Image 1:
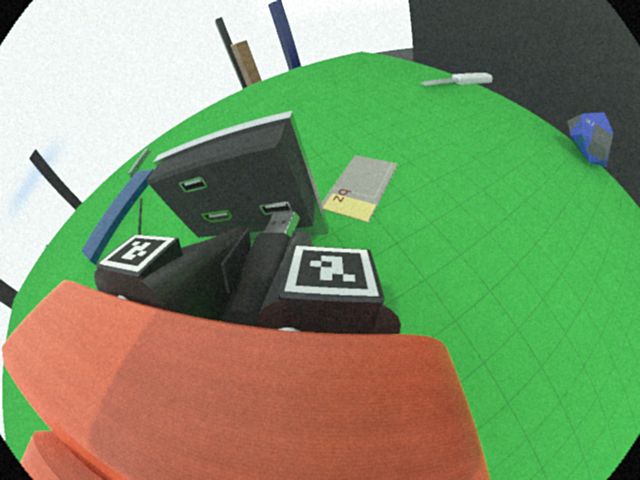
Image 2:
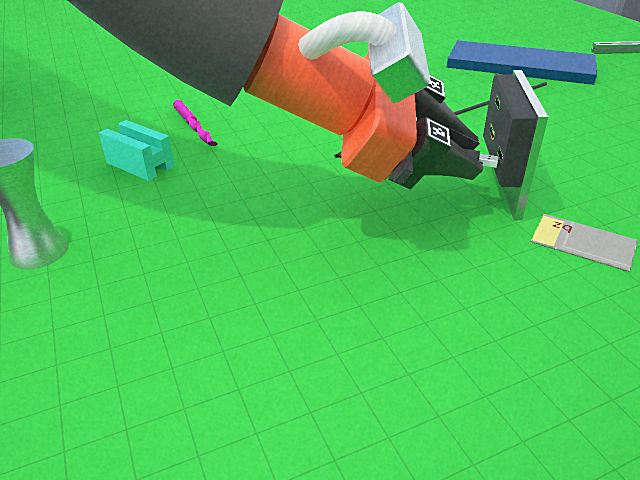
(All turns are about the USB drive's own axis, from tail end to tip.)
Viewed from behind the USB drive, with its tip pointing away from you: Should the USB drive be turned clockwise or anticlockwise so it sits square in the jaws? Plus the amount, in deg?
clockwise, 27 degrees

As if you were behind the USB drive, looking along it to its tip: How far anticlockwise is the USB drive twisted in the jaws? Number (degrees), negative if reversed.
27
